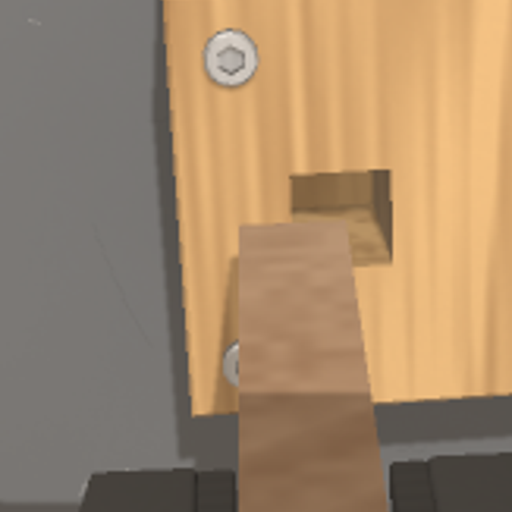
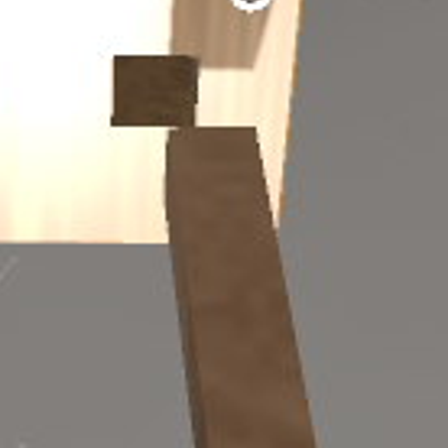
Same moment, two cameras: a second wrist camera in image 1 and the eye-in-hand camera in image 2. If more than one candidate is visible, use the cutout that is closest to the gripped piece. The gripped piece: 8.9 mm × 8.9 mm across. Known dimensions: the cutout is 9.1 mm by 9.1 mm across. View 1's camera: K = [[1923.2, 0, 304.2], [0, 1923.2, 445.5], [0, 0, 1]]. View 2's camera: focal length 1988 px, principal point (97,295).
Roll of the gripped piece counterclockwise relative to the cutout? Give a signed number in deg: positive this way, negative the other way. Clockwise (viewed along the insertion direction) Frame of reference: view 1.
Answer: 0.0

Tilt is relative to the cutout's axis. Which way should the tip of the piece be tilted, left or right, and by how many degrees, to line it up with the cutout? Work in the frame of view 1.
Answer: Left, 2.6 degrees

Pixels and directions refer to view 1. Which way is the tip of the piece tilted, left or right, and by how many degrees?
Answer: Right, 2.6 degrees

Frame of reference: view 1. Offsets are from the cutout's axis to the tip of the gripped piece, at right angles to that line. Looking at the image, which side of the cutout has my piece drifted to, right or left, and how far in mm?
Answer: Left, 5.0 mm

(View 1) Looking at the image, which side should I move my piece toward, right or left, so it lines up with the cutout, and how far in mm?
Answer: Right, 5.0 mm
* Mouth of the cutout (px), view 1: (342,220)
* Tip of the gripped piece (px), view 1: (294,272)
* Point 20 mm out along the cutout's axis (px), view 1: (365,302)
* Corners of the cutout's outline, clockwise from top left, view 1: (289,175), (391,168), (393,264), (293,270)
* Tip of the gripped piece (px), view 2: (208,161)
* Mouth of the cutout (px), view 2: (154,91)
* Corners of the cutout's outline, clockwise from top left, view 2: (112,54), (200,56), (195,127), (110,126)
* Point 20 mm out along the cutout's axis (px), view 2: (160,209)
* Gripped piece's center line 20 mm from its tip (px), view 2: (228,290)
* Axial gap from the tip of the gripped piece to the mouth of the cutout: 12.2 mm
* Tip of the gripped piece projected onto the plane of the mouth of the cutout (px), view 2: (203,92)
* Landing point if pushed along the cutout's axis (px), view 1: (285,224)
